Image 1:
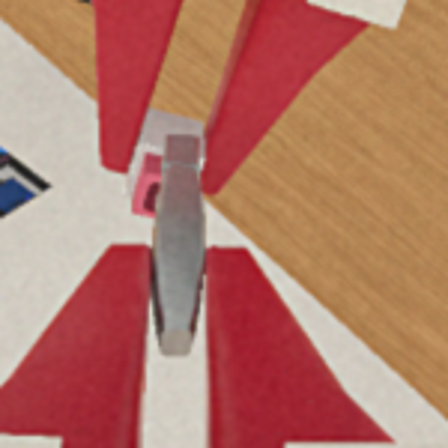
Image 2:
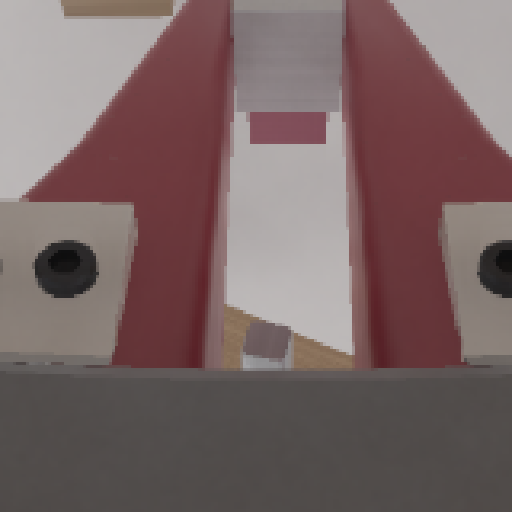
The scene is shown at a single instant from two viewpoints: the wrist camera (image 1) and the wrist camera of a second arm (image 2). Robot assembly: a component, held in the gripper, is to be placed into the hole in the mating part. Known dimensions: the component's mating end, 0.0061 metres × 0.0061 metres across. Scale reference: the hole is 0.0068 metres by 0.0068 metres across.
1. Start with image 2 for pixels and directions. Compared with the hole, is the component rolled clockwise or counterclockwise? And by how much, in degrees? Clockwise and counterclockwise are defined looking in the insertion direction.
Counterclockwise, 13°
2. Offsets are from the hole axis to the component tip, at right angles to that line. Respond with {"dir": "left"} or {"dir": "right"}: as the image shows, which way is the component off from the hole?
{"dir": "left"}
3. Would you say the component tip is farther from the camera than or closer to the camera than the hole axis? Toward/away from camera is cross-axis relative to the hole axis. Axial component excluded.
Closer
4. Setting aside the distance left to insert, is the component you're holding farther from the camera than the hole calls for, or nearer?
Nearer
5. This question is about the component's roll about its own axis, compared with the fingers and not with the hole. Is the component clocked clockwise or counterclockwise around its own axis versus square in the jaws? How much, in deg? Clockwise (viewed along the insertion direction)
Clockwise, 3°
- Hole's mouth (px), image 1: (162, 199)
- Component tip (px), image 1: (181, 149)
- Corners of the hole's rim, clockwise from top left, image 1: (150, 180), (184, 189), (174, 217), (141, 209)
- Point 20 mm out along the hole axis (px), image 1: (160, 259)
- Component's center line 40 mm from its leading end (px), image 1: (177, 299)
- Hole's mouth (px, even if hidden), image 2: (287, 120)
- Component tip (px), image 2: (267, 340)
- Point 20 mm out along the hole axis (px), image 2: (287, 217)
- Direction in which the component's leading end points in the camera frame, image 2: [0.01, -0.77, -0.64]
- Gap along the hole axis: 20.0 mm
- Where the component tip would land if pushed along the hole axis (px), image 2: (264, 247)
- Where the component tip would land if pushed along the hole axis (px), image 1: (181, 96)
